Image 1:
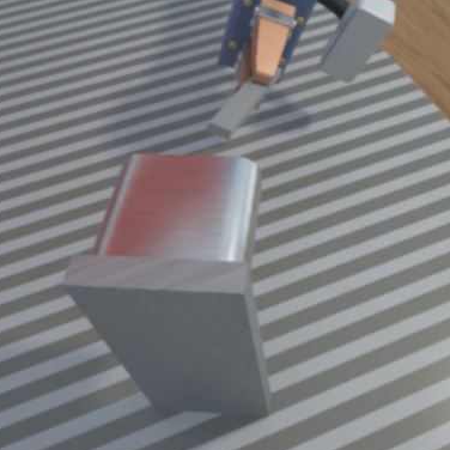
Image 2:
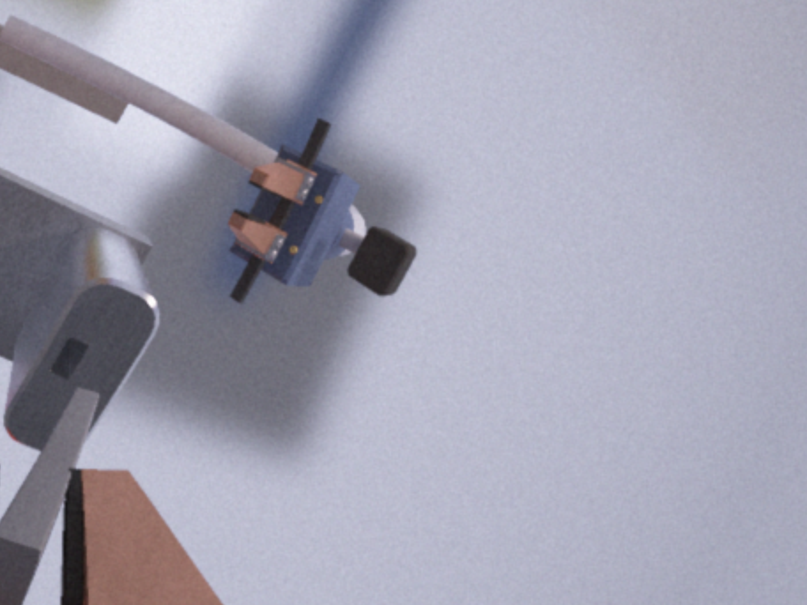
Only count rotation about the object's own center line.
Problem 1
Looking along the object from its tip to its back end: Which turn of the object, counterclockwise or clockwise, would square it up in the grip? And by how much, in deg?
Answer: clockwise, 11°
